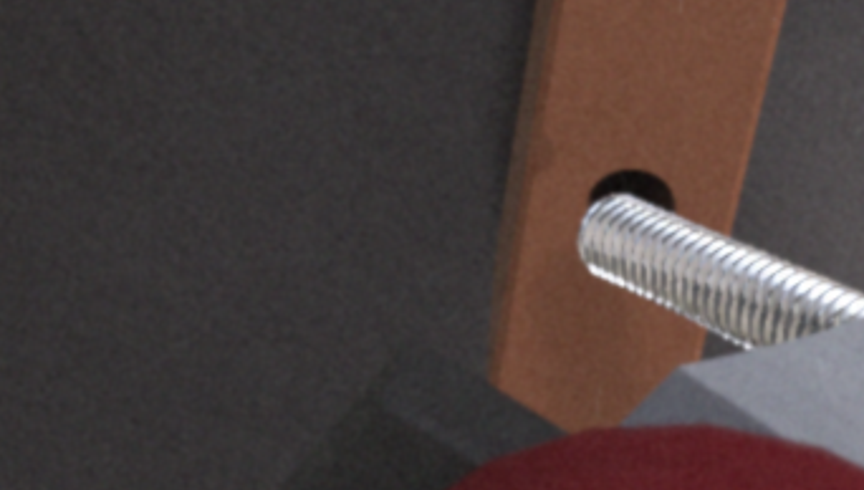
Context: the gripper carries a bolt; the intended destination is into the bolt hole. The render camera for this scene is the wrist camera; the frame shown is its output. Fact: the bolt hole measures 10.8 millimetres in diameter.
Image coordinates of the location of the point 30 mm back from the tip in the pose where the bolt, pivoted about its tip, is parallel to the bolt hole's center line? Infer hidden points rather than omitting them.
(619, 380)

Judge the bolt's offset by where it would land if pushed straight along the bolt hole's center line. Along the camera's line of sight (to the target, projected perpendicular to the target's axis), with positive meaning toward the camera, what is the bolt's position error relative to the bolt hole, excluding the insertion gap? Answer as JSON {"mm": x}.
{"mm": 2.3}

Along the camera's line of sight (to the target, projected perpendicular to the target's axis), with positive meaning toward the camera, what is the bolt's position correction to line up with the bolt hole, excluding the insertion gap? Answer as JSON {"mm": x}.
{"mm": -2.3}

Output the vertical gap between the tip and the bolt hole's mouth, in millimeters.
10.5 mm

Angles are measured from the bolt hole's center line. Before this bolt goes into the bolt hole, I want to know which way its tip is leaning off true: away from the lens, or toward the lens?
Away from the lens

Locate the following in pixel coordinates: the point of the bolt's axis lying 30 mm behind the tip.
(782, 311)

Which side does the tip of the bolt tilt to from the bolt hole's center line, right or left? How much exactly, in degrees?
Left, 34 deg

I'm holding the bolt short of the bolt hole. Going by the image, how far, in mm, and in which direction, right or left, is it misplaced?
2.5 mm, left

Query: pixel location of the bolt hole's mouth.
(631, 208)

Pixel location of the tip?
(611, 234)

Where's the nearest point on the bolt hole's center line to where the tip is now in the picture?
(634, 250)

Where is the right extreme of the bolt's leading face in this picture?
(645, 224)

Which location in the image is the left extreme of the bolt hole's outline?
(586, 210)

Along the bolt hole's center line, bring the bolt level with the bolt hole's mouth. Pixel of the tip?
(609, 192)

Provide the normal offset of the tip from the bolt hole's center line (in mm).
3.4 mm
